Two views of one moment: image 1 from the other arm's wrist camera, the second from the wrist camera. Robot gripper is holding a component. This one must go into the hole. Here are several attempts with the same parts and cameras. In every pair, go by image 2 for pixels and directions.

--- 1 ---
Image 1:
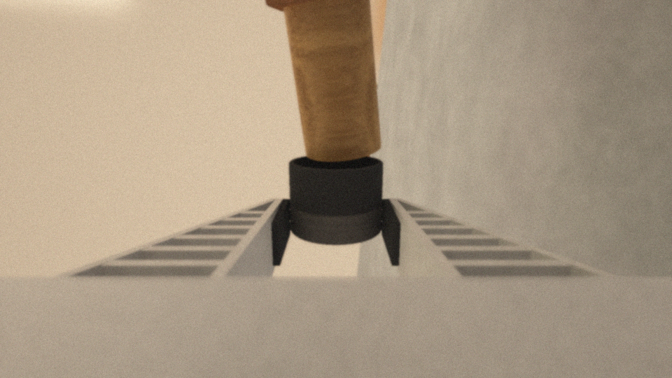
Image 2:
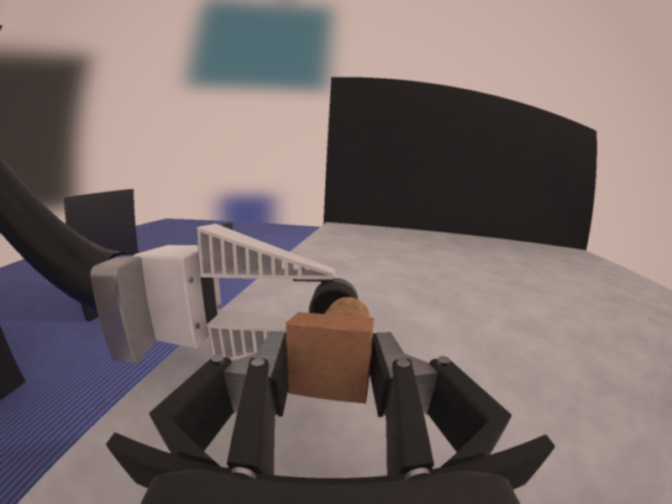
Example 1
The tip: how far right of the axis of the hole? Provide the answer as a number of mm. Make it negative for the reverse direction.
+9.2
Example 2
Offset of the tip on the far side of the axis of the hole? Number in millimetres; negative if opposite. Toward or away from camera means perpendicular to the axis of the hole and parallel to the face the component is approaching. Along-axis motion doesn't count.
+2.4
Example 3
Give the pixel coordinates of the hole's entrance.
(334, 312)
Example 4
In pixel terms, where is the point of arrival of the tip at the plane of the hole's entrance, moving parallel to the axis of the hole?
(348, 316)

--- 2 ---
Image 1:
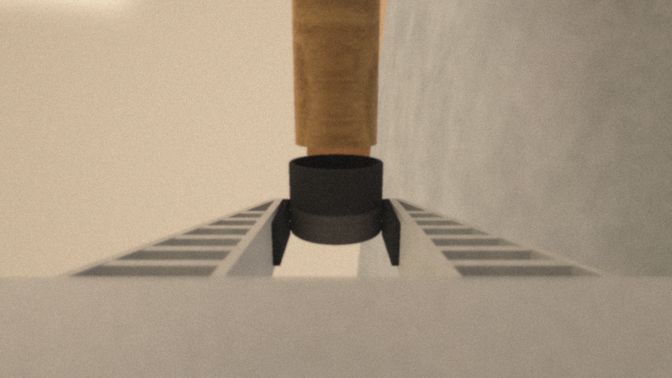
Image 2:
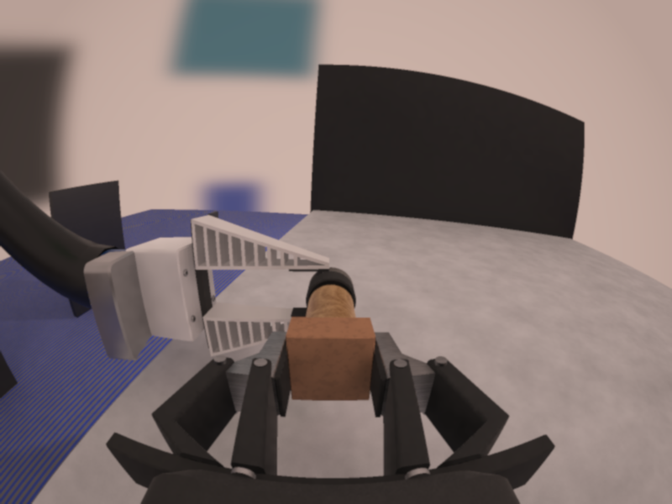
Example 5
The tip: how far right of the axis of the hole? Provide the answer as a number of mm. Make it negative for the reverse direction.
0.0
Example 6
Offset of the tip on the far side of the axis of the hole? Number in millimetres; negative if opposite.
0.0
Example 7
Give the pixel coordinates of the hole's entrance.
(330, 301)
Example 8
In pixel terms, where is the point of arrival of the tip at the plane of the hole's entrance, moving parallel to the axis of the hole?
(330, 301)

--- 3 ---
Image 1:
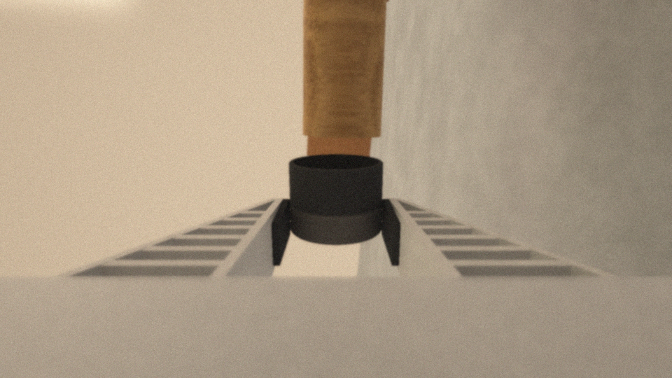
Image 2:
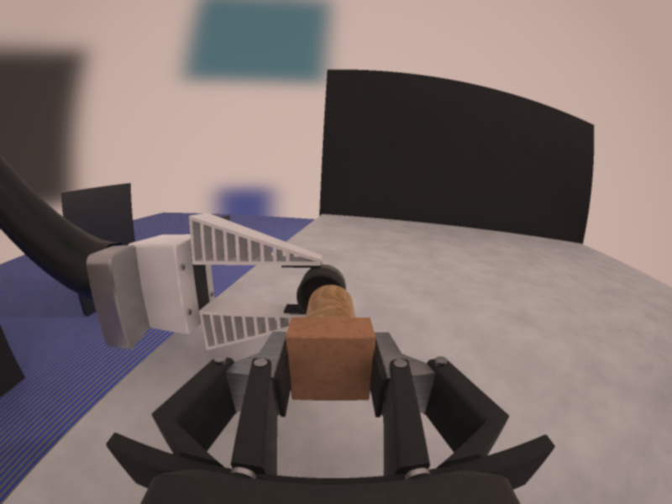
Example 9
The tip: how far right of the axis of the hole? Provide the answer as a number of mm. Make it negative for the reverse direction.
+6.9
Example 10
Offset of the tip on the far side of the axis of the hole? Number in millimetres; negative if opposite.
+0.9
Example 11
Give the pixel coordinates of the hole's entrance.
(320, 297)
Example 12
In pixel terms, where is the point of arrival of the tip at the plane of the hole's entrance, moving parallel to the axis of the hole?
(331, 301)

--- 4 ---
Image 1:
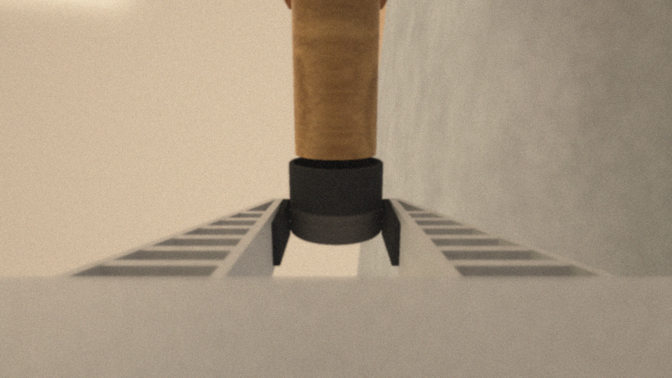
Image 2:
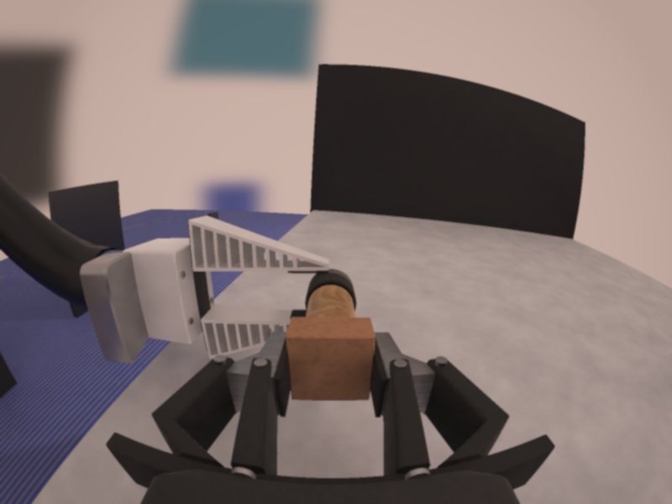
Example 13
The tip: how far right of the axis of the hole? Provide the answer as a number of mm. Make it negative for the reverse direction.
0.0
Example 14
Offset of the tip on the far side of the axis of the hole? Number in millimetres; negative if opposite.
-0.1
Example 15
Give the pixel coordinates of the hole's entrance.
(330, 304)
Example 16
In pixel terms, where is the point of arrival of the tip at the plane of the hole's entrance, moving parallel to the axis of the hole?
(330, 304)

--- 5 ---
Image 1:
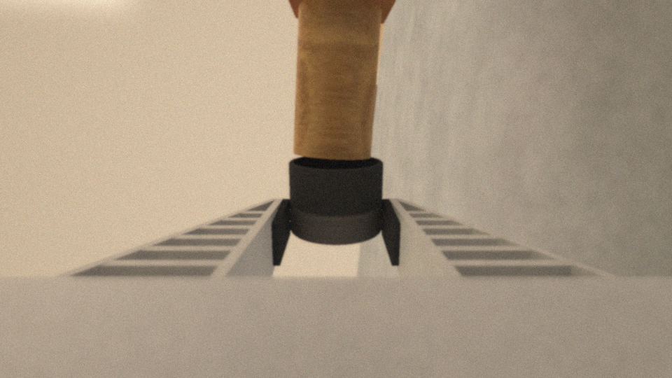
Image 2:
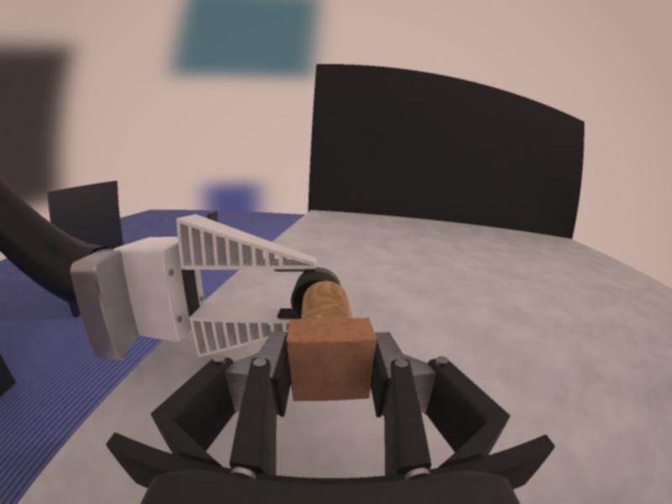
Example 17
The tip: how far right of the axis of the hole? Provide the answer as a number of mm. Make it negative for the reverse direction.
+5.4
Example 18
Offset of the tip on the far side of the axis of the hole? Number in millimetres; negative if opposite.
-1.9
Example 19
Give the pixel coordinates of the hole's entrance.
(316, 303)
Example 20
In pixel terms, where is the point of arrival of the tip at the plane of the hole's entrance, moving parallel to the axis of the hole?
(325, 301)
